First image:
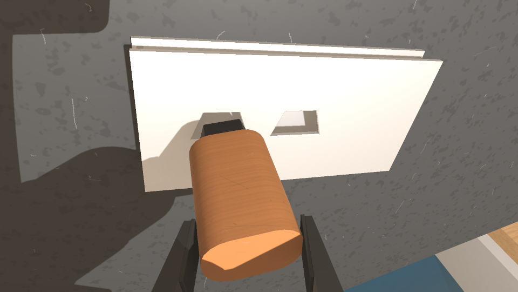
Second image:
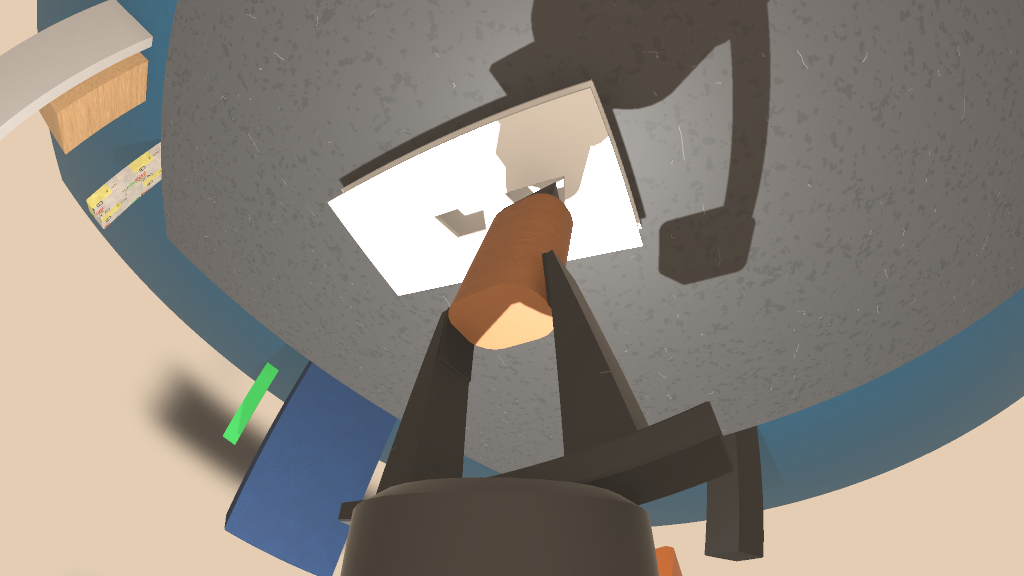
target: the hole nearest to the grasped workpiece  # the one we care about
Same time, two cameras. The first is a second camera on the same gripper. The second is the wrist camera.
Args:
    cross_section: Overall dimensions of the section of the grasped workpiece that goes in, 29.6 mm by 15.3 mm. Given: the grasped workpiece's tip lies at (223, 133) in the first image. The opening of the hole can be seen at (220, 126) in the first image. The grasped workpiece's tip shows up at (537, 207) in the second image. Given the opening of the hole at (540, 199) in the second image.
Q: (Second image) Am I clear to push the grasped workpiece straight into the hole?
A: Not yet. Turn the grasped workpiece 10 degrees clockwise, as seen from its tail end. Then guide it straight in.
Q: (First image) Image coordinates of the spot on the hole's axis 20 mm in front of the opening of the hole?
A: (227, 149)
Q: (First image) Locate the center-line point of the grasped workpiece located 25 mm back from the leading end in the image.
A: (231, 166)
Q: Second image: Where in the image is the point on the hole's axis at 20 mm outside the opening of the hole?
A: (532, 222)
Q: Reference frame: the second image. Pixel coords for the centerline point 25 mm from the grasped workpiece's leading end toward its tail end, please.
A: (527, 237)
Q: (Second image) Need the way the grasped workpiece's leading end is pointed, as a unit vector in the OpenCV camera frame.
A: [0.22, -0.66, 0.72]
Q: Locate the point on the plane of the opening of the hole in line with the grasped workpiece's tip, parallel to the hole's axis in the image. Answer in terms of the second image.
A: (540, 200)
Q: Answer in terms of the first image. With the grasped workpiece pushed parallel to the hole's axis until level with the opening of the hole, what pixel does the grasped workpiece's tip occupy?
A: (220, 125)
